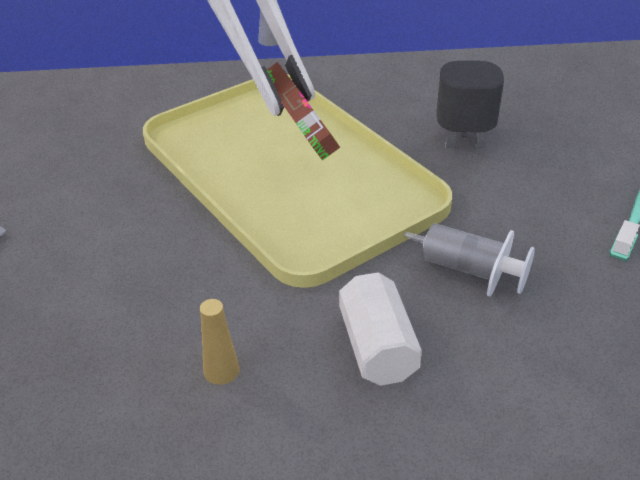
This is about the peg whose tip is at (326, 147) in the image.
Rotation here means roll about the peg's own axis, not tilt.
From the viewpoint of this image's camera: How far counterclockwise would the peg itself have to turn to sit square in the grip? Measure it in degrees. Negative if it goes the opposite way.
-19
